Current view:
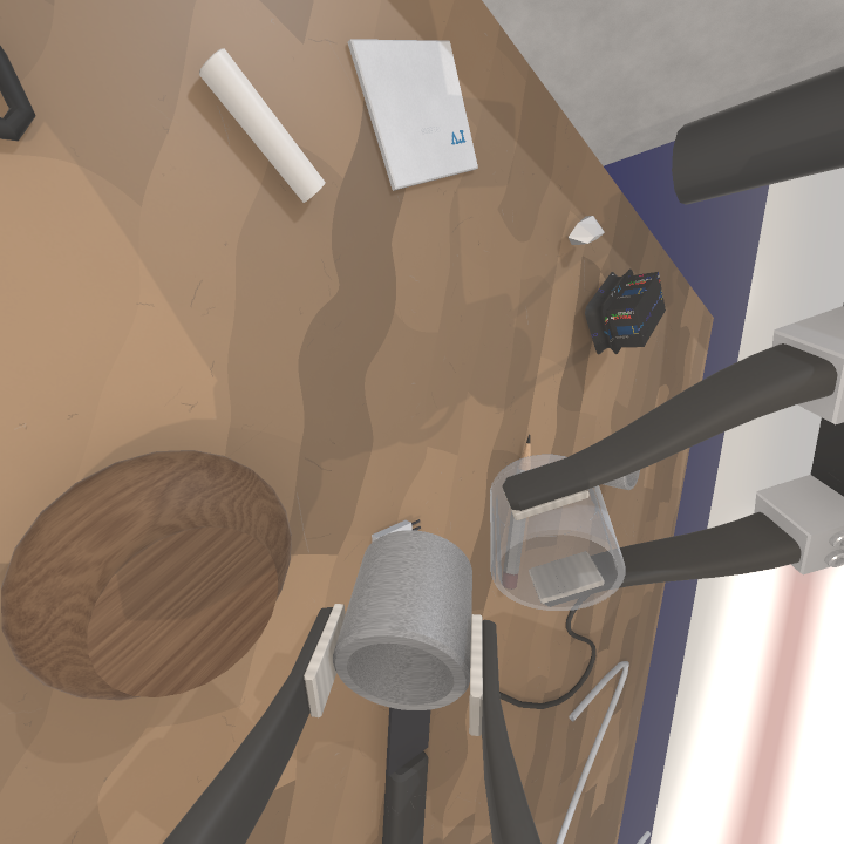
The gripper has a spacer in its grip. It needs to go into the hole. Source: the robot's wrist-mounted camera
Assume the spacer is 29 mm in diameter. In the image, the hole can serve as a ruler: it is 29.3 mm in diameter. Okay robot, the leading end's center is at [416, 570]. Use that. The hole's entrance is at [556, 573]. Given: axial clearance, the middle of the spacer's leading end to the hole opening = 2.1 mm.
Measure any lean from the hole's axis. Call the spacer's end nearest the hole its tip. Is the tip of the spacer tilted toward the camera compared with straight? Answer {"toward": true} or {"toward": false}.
{"toward": false}
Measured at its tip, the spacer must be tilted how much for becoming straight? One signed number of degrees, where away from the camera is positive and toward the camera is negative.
-4°
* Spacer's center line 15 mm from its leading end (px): [408, 623]
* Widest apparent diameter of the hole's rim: 120 px
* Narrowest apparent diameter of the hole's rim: 72 px
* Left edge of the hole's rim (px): [497, 570]
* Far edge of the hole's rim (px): [550, 607]
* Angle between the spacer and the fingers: 10°
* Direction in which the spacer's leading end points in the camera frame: [0.12, -0.50, 0.86]
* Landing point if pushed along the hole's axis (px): [417, 564]
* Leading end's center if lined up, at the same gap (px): [557, 580]
